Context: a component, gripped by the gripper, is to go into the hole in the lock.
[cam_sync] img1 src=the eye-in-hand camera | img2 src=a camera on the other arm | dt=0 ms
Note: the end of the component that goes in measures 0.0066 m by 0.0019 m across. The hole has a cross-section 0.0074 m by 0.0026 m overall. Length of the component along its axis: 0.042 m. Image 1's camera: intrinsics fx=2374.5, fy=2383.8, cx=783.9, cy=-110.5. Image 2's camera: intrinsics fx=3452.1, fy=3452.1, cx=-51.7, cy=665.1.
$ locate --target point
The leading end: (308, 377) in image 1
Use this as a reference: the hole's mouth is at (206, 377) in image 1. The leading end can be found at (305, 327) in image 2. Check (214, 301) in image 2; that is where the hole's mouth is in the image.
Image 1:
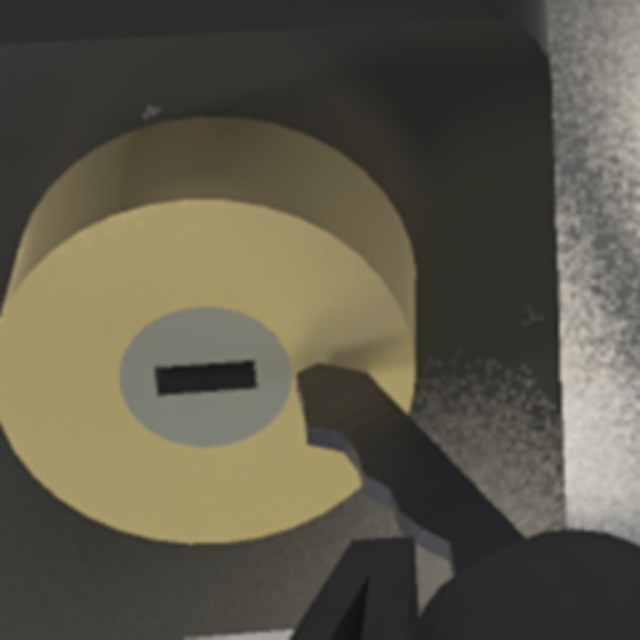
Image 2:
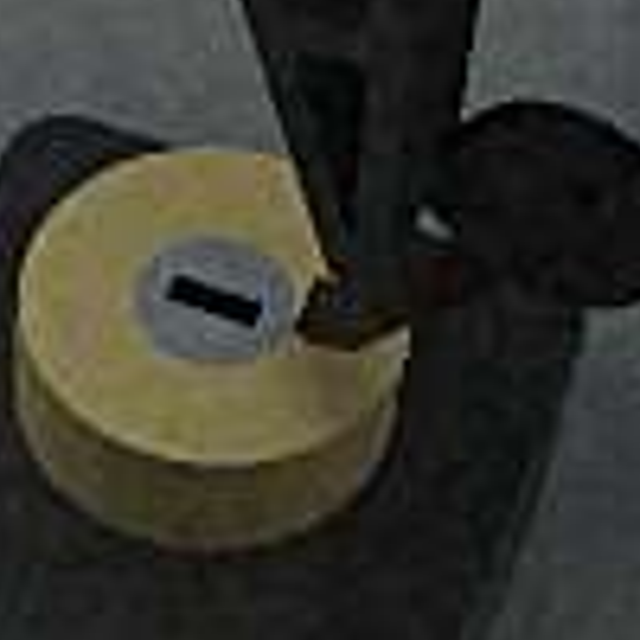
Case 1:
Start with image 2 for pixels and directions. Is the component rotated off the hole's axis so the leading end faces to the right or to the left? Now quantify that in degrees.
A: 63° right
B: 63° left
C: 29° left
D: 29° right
C

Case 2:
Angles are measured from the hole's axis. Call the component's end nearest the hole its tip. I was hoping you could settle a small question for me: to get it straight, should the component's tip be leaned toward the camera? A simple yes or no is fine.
Yes

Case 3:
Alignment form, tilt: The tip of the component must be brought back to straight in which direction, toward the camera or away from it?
The tip must be brought back 15° toward the camera.

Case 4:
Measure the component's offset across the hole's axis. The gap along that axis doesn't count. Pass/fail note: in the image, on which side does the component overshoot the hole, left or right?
Right

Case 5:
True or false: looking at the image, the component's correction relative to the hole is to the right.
False

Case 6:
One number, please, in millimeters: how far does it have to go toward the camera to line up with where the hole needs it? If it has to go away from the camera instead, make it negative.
-2.0 mm

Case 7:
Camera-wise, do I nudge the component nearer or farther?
farther
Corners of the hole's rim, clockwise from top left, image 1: (153, 366), (254, 359), (257, 388), (157, 395)
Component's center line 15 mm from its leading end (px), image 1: (416, 494)
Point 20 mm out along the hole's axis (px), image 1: (181, 556)
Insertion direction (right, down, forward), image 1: [-0.14, -0.41, 0.90]
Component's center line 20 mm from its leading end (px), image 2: (454, 258)
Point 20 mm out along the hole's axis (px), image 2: (234, 137)
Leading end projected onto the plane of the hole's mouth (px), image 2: (304, 333)
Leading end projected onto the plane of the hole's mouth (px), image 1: (308, 371)

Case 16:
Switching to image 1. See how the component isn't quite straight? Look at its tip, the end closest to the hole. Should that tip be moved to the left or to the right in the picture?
Right
